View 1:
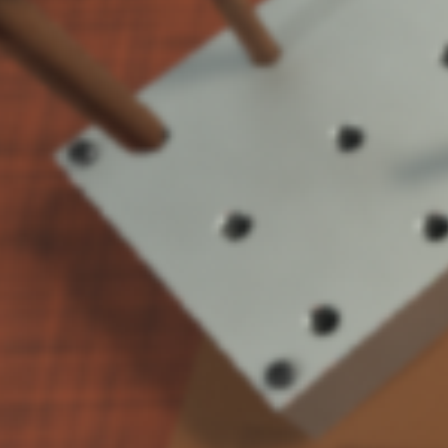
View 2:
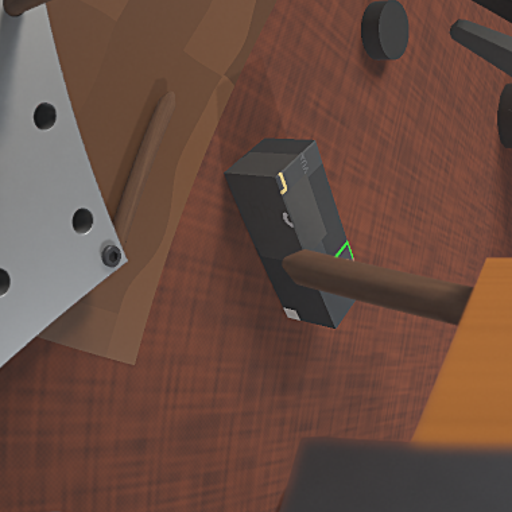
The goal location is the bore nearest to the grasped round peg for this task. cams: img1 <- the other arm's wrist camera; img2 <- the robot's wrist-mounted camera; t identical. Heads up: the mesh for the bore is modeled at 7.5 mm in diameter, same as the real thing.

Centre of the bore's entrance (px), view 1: [322, 320]
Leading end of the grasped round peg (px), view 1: [155, 145]
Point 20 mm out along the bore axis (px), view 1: [291, 286]
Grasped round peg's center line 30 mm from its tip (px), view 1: [36, 44]
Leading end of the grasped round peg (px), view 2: [285, 262]
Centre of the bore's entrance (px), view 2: [83, 221]
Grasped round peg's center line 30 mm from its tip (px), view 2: [418, 295]
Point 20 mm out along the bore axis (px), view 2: [117, 229]
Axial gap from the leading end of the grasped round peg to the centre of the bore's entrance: 81 mm
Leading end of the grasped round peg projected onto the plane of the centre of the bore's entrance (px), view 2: [86, 220]
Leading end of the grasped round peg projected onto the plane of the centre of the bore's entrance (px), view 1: [324, 325]

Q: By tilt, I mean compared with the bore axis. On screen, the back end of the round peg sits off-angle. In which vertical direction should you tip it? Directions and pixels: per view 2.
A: Up

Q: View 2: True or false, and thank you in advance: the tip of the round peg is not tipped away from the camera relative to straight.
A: True

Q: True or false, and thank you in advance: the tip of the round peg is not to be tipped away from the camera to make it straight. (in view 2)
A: False

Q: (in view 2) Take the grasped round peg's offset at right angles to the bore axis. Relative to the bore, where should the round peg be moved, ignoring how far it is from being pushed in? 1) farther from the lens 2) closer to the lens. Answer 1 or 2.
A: 2
